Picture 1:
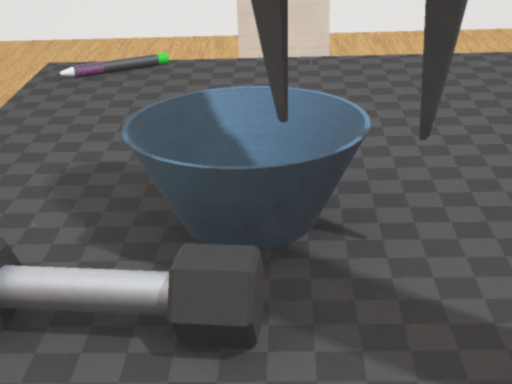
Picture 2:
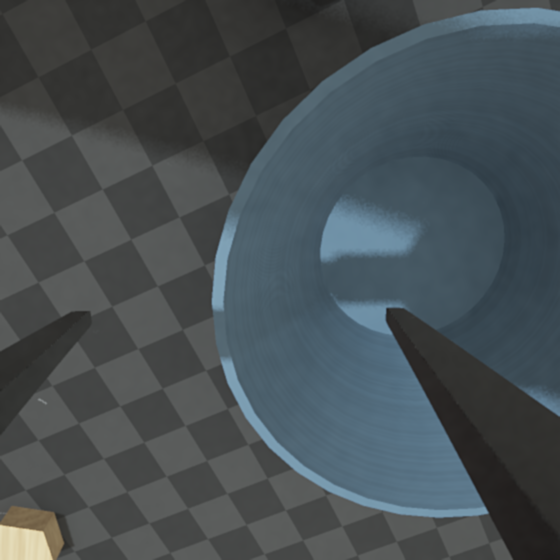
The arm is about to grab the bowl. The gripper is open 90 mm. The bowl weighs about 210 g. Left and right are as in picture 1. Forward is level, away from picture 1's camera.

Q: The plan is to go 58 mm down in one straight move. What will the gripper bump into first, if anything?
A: Nothing
